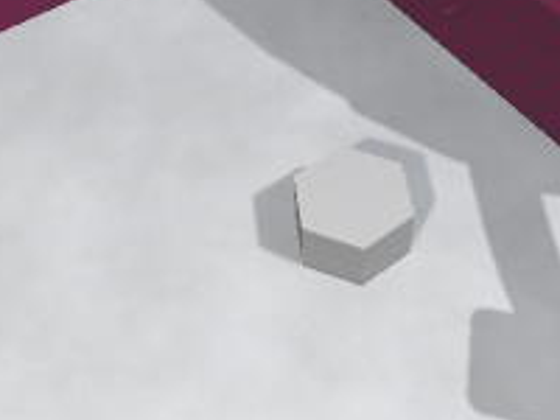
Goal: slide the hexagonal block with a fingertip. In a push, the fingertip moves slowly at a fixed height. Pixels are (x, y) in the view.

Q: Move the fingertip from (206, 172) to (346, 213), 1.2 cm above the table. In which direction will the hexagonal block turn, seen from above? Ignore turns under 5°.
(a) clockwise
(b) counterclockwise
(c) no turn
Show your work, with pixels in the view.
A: In the view, it goes mostly right.
The center of mass is at (352, 215).
The push's line passes through the center of mass.
Pushing right, through the center of mass, slides it with almost no turn.
Answer: c
